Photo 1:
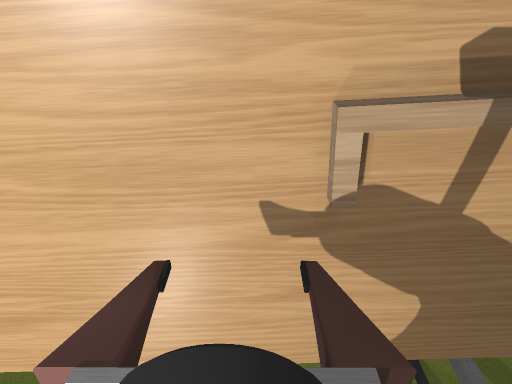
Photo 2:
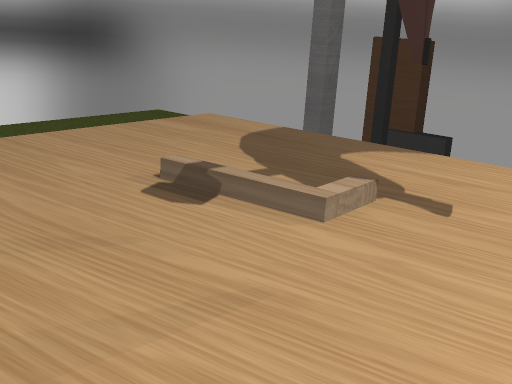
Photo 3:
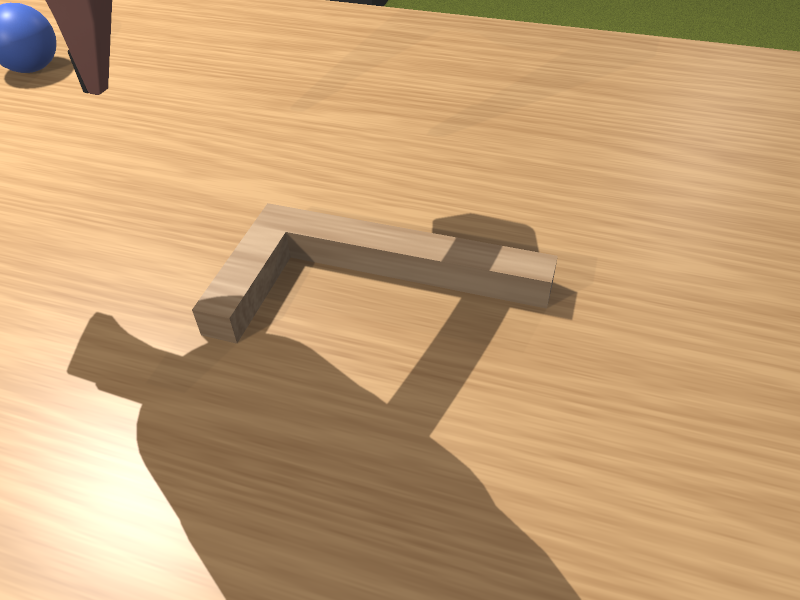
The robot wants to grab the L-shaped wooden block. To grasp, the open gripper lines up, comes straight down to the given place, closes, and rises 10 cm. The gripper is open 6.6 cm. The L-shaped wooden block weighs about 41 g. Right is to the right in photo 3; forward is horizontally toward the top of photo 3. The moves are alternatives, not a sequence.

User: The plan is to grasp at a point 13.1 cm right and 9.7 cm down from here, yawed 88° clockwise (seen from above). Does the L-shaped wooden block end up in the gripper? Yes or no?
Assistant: Yes

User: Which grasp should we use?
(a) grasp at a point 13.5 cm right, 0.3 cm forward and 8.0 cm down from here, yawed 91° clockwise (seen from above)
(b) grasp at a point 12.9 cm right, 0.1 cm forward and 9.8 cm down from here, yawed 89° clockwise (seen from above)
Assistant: (b)

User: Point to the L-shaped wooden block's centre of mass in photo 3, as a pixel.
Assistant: (356, 261)

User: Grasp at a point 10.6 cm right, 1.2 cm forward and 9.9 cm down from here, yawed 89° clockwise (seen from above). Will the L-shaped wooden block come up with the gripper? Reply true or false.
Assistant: true

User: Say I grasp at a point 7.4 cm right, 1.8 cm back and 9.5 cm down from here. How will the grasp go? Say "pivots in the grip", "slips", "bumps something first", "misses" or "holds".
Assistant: holds

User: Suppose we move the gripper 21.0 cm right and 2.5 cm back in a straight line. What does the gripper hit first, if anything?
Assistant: Nothing

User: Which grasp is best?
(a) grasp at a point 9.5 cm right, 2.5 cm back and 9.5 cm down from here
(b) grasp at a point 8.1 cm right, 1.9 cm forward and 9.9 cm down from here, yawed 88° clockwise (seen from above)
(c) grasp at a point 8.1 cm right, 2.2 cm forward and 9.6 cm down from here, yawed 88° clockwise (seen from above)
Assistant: (a)

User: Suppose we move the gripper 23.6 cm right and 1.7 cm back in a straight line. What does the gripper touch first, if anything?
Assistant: Nothing

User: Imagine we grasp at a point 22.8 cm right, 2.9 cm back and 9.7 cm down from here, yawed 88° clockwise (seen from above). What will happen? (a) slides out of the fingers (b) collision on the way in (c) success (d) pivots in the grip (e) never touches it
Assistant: e

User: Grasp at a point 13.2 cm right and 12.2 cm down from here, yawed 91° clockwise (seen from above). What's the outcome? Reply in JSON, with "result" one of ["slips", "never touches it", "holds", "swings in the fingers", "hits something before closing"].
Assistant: {"result": "hits something before closing"}

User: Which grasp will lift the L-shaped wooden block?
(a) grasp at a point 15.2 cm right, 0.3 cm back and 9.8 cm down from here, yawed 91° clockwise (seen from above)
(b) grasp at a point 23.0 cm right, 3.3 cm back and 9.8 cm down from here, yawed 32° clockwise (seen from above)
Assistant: (a)
